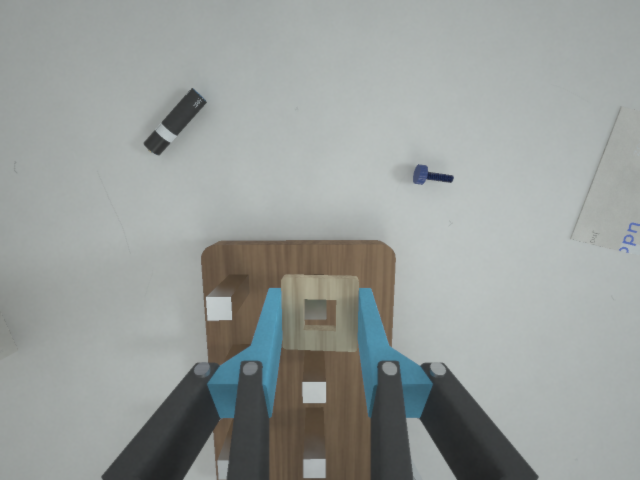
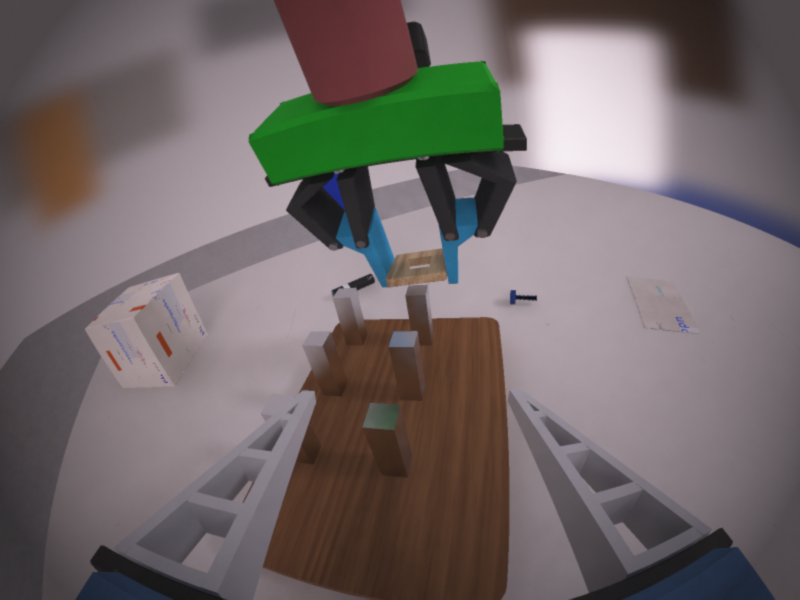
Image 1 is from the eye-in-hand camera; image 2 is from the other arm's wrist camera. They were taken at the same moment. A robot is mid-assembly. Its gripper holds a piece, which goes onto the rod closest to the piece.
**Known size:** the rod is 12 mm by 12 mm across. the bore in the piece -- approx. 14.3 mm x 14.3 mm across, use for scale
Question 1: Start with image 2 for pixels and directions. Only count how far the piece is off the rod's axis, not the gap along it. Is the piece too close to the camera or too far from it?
Too far

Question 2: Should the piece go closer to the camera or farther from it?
Closer

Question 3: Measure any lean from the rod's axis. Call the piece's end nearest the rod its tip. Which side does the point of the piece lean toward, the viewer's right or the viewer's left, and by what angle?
The viewer's right, 5°

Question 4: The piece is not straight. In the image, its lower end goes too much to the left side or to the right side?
right

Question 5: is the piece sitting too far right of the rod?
yes

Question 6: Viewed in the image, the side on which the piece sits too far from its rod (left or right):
Right

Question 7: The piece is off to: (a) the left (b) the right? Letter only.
b
